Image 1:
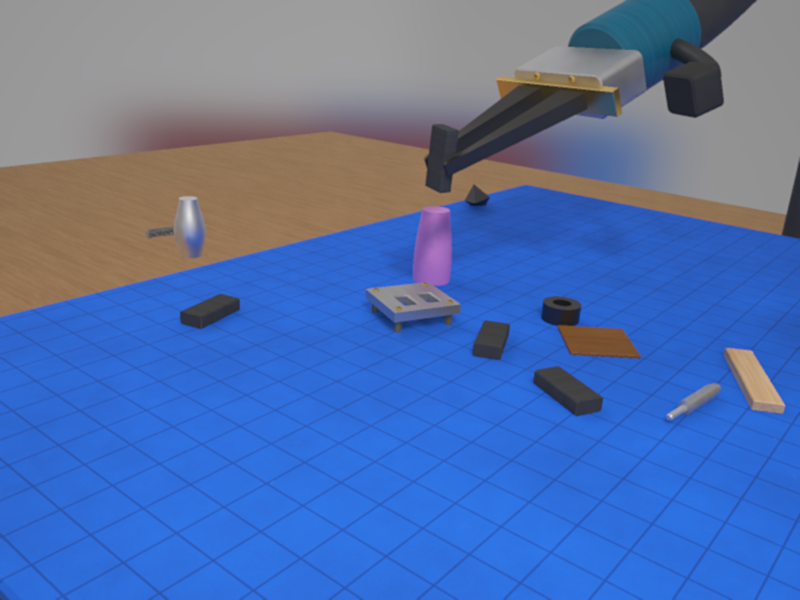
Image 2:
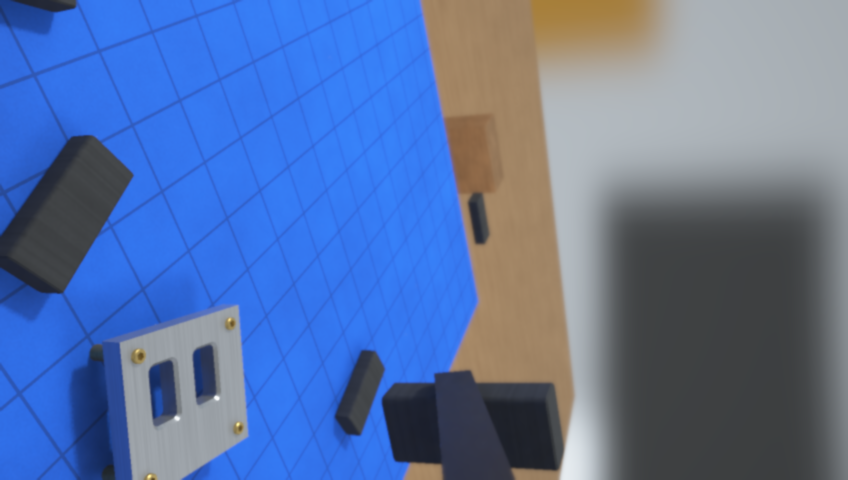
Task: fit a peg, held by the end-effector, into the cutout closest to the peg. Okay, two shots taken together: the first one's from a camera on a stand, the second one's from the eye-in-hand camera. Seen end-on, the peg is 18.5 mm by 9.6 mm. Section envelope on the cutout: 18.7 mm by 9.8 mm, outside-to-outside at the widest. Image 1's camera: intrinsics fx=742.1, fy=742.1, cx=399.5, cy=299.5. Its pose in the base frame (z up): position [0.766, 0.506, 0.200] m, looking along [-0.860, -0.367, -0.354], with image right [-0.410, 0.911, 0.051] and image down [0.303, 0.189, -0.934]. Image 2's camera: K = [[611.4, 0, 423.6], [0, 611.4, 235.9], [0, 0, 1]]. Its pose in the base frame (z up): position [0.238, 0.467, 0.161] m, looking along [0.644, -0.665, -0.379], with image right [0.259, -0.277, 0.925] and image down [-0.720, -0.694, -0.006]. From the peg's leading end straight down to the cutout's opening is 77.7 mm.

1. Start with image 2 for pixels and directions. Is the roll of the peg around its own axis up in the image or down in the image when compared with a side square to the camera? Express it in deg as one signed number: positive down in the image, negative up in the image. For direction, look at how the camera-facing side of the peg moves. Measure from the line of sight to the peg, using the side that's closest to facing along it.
31
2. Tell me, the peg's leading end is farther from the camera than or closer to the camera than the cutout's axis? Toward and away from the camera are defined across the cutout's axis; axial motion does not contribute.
closer
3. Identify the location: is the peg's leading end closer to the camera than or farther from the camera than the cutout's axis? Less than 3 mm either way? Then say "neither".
neither
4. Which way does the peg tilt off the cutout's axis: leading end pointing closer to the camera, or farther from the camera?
farther
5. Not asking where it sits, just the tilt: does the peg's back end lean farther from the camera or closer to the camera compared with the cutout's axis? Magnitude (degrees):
3° closer
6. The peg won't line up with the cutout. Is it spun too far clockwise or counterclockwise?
It's spun 8° too far counterclockwise.
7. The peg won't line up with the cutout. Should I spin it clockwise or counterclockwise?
Spin it 8° clockwise.
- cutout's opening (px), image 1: (428, 297)
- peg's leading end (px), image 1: (437, 188)
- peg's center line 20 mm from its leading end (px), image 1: (441, 159)
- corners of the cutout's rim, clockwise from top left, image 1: (416, 293), (428, 292), (441, 300), (428, 302)
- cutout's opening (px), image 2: (165, 393)
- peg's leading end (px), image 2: (394, 421)
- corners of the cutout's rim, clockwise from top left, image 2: (150, 368), (175, 358), (180, 416), (155, 428)
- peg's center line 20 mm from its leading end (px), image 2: (467, 423)
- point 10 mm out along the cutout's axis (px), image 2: (191, 396)
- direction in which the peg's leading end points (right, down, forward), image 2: [-0.91, 0.10, 0.39]
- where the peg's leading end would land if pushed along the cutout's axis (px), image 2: (163, 394)
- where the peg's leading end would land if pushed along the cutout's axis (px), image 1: (430, 296)
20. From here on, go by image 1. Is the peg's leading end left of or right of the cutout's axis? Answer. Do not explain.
right
